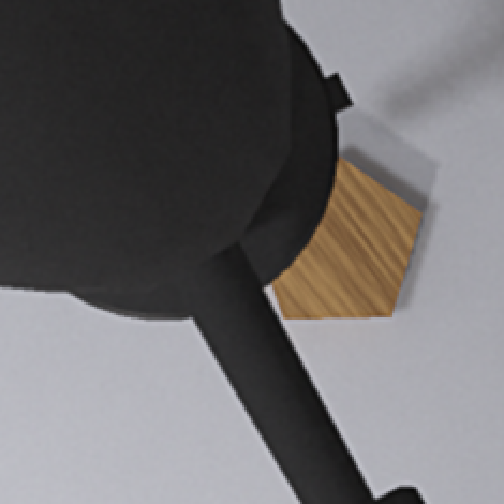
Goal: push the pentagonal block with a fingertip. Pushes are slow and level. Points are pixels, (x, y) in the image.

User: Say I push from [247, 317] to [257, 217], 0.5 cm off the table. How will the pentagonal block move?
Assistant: It slides, and turns clockwise by about 15° (seen from above).
